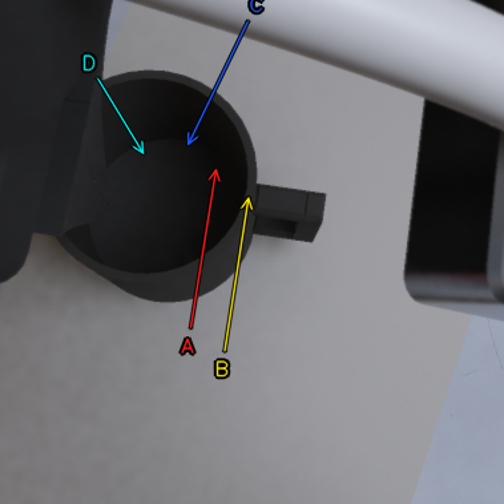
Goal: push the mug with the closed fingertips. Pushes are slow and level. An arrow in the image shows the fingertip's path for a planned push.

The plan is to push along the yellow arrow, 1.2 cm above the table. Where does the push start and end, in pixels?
From [224, 351] to [248, 198]

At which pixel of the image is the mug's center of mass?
[174, 203]

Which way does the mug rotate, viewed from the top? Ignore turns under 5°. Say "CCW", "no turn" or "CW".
CCW
